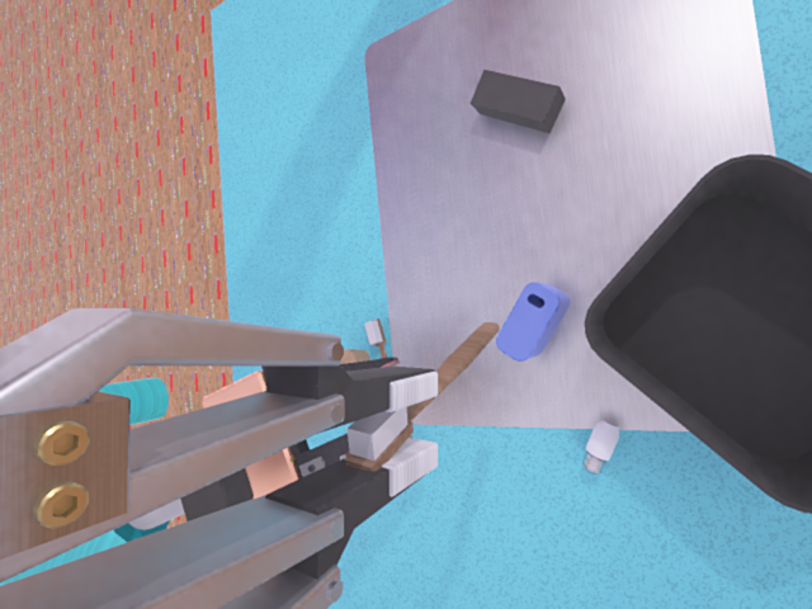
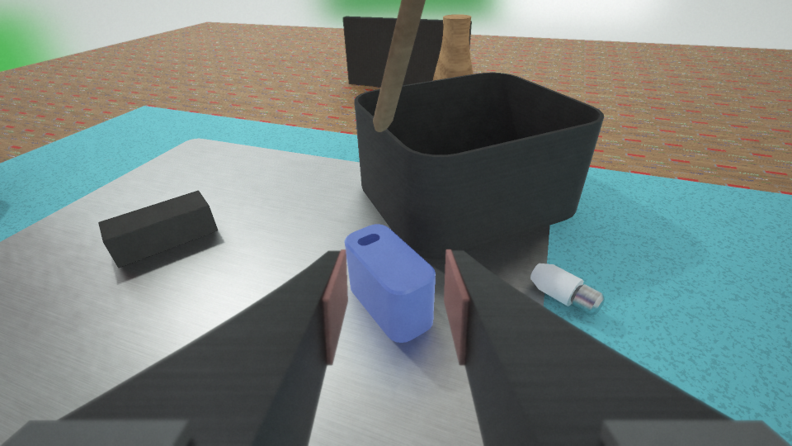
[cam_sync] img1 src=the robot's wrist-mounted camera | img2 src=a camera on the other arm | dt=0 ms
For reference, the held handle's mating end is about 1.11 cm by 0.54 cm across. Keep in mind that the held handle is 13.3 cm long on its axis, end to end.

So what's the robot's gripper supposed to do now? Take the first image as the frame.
Swing the held handle's back end 17 deg up in the image, pivoting on its leading end. Twist it 24 deg clockwise, as seen from its back end. Move the held handle 7 mm right and 15 mm up in the image. Then slide it straight in.
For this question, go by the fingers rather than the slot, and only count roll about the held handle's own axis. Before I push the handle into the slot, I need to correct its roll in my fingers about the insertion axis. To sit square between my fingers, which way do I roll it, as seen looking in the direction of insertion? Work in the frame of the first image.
Counterclockwise
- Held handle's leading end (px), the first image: x=492, y=325
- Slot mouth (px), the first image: x=535, y=300
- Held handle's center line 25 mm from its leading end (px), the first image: x=478, y=340
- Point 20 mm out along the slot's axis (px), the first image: x=528, y=300
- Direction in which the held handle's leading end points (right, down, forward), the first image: [0.45, -0.29, 0.85]
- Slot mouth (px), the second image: x=368, y=239
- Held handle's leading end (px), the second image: x=380, y=128
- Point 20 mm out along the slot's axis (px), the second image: x=366, y=209
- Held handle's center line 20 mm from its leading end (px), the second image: x=392, y=84
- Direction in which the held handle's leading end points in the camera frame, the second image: [-0.25, 0.72, 0.65]
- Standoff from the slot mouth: 70 mm
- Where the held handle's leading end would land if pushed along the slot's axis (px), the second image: x=387, y=254
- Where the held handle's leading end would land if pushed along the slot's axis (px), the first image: x=526, y=321
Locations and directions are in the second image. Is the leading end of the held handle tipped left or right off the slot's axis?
Left
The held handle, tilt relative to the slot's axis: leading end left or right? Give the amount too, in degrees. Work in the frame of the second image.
15 deg left
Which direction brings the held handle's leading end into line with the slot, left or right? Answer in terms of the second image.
Left
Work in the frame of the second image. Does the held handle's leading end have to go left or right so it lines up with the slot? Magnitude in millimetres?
9 mm left
